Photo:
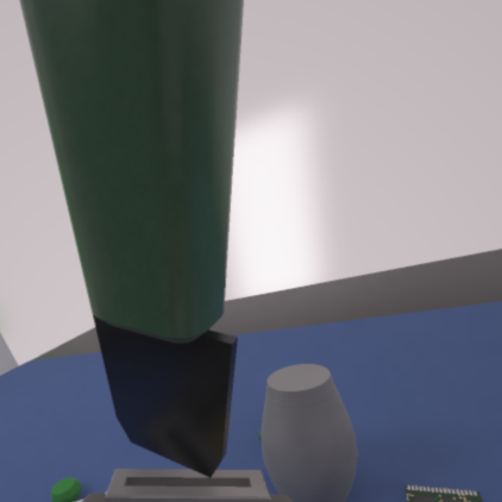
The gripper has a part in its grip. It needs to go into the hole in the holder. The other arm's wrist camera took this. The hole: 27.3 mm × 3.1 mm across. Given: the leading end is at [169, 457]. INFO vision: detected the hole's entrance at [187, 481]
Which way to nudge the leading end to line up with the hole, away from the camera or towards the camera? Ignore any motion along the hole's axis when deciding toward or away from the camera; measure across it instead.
Towards
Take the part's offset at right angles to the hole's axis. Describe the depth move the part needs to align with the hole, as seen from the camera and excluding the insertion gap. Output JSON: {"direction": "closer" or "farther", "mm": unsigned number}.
{"direction": "closer", "mm": 5.5}
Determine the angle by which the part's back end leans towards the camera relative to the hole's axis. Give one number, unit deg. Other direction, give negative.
+18
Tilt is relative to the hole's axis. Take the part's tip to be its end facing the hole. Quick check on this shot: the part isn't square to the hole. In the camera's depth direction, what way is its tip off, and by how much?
Away from the camera, 18°
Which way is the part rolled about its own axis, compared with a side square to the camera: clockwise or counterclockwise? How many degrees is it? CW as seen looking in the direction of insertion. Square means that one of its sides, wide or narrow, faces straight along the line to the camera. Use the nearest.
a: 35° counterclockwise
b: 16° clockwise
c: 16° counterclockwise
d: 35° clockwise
d
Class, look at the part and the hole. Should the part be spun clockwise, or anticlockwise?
anticlockwise
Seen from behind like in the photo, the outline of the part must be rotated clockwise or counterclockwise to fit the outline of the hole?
counterclockwise
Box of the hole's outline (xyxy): [124, 476, 251, 486]
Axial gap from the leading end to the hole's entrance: 0.0026 m
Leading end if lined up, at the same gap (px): [188, 472]
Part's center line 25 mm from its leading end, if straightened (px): [167, 351]
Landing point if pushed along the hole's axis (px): [169, 467]
